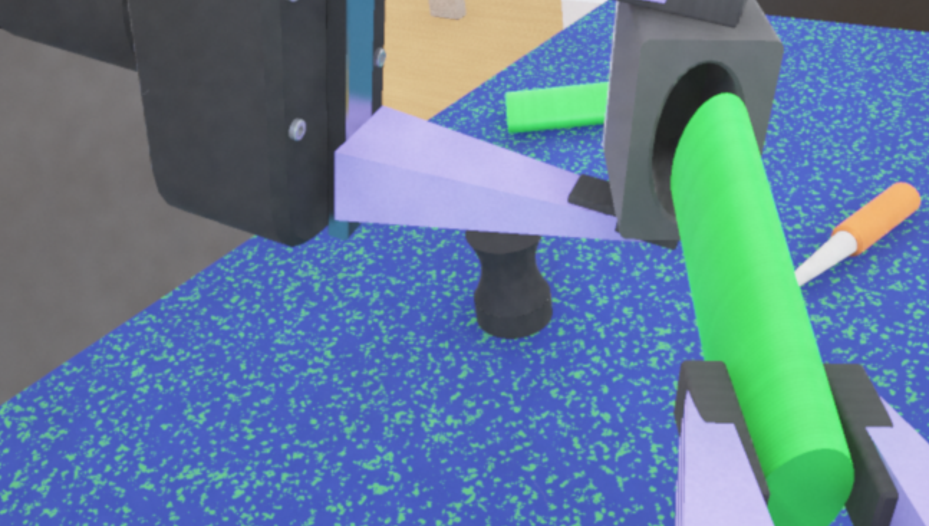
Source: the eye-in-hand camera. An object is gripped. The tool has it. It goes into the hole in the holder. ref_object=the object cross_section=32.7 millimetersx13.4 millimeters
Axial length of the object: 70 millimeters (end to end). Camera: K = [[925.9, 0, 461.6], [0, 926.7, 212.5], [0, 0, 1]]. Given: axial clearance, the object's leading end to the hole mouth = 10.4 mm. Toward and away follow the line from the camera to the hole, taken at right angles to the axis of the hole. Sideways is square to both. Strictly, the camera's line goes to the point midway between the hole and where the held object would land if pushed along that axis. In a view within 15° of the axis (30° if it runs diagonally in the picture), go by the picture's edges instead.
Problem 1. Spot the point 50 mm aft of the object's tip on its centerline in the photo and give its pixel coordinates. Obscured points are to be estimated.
(763, 386)
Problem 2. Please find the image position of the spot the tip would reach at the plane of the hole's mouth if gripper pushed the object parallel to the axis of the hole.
(699, 133)
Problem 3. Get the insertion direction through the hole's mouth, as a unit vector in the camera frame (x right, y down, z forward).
[0.03, -0.57, 0.82]
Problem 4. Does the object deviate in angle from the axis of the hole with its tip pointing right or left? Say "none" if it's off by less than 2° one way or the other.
right
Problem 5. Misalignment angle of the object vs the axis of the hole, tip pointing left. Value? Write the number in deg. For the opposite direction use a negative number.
-4
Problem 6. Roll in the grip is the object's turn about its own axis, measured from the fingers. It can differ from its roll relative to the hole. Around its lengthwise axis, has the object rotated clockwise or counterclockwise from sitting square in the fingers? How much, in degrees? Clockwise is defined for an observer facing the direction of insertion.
0°
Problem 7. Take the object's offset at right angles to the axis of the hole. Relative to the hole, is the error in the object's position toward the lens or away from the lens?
Toward the lens
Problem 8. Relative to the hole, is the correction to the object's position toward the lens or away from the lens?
Away from the lens
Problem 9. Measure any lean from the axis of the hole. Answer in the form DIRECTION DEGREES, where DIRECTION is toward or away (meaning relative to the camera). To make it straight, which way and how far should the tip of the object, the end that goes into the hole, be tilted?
away 11
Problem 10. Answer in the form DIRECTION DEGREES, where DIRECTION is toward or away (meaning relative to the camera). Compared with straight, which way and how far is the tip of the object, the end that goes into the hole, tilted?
toward 11
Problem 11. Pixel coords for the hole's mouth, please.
(696, 147)
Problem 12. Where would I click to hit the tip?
(709, 161)
